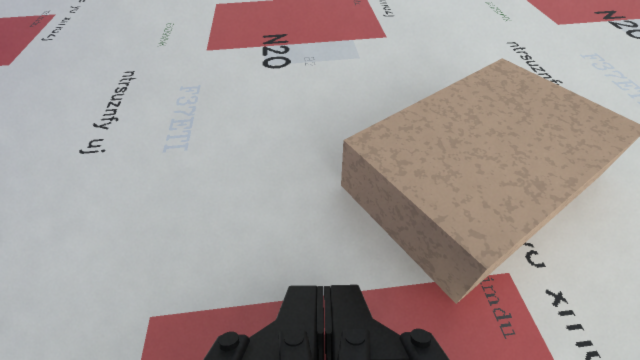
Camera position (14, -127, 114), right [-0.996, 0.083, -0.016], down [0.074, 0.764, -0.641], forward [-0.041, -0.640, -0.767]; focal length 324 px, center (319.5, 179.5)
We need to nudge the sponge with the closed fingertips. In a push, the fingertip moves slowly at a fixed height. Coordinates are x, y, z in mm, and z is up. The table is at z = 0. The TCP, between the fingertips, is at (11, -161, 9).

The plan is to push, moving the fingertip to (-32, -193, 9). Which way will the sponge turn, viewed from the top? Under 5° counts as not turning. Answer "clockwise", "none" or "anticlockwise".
none

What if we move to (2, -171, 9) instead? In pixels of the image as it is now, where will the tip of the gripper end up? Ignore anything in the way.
(348, 275)

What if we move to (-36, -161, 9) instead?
(469, 296)

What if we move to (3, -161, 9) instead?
(350, 307)
